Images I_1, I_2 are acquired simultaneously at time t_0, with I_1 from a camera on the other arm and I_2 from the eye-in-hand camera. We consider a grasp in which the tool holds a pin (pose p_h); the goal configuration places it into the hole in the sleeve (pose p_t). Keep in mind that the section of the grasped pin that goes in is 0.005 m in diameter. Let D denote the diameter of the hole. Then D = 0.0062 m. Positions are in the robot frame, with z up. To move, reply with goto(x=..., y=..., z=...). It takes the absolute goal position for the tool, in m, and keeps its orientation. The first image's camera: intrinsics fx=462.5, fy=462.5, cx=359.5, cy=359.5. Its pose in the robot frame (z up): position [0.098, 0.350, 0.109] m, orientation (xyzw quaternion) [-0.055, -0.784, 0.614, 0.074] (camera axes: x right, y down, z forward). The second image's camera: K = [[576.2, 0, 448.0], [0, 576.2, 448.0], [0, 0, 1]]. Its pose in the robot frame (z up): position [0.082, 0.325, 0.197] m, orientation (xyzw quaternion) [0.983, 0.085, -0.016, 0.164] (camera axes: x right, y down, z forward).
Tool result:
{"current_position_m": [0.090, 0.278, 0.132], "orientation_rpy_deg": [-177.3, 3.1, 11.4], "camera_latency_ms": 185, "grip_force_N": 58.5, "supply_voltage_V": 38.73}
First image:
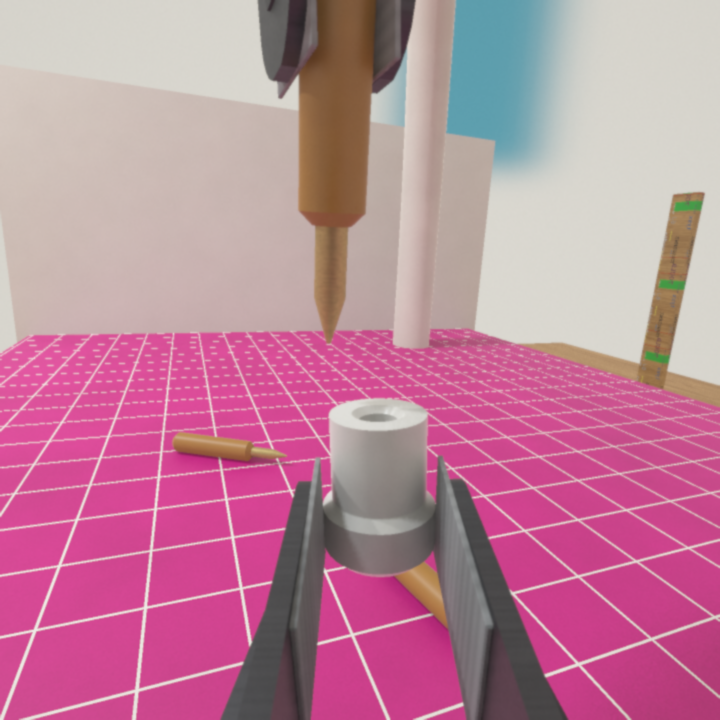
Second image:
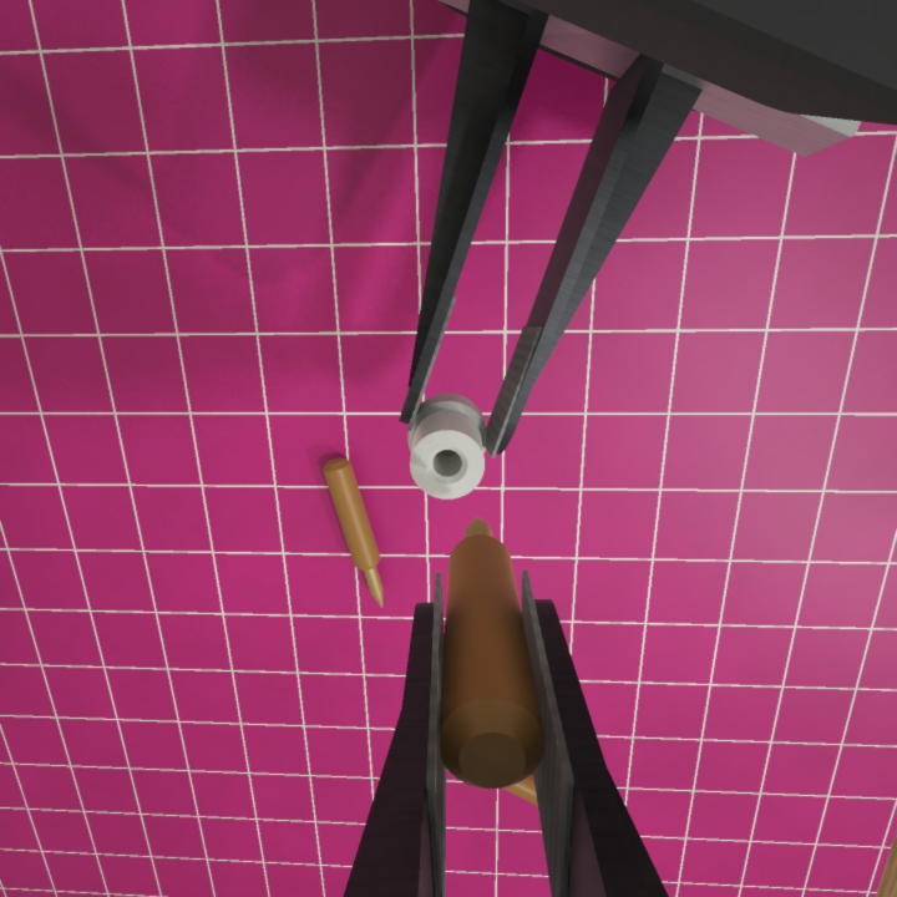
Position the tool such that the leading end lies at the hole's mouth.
goto(x=0.082, y=0.284, z=0.122)
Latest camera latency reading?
185 ms
